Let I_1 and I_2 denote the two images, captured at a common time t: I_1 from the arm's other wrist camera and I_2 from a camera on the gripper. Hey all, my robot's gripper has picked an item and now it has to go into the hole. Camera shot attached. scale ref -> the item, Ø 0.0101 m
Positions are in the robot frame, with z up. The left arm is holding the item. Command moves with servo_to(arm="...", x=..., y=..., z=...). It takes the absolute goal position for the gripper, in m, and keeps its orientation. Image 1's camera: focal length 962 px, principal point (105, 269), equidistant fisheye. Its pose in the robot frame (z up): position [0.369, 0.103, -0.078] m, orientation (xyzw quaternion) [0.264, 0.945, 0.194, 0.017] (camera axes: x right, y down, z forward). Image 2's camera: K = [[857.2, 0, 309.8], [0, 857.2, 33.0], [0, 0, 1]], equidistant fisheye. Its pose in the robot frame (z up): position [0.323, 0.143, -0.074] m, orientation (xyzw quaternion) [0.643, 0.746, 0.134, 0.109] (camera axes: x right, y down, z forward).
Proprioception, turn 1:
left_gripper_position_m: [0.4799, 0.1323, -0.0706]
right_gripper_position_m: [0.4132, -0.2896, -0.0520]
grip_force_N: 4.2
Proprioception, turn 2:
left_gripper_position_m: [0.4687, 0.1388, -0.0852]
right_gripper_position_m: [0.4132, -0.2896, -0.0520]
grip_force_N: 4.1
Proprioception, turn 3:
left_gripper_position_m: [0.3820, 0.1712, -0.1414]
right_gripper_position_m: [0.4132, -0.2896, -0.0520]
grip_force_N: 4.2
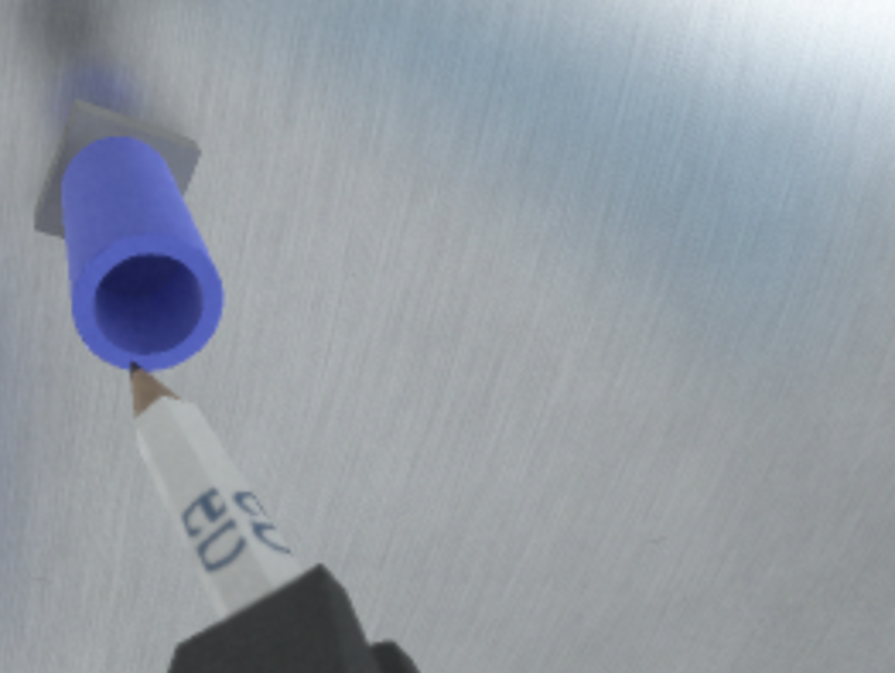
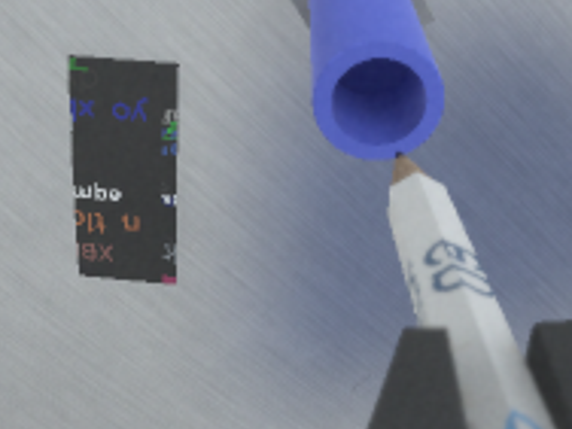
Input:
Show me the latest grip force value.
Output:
4.2 N
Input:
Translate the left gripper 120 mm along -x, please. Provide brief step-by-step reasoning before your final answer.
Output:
Now at [0.3820, 0.1712, -0.1414]
Move by [-0.1200, 0.0000, 0.0000]
x: 0.3820 - 0.1200 = 0.2620
y: 0.1712 + 0.0000 = 0.1712
z: -0.1414 + 0.0000 = -0.1414
Answer: servo_to(arm="left", x=0.2620, y=0.1712, z=-0.1414)
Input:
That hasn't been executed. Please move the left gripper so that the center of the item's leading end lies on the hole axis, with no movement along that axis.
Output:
servo_to(arm="left", x=0.3757, y=0.1670, z=-0.1414)
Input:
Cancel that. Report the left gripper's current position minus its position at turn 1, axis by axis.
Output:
[-0.0979, 0.0389, -0.0708]
